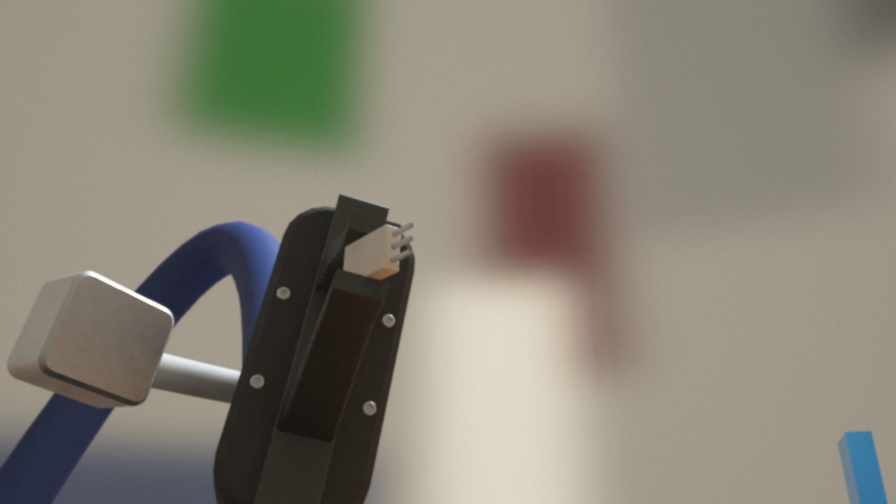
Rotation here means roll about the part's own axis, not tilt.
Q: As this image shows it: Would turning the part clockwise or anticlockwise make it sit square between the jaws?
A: Clockwise

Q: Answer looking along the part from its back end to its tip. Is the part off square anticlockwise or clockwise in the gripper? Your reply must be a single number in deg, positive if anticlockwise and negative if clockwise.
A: -10

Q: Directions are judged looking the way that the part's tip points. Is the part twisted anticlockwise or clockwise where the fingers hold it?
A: Clockwise

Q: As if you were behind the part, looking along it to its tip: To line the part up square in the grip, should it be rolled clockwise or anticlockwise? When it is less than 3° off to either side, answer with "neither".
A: Anticlockwise
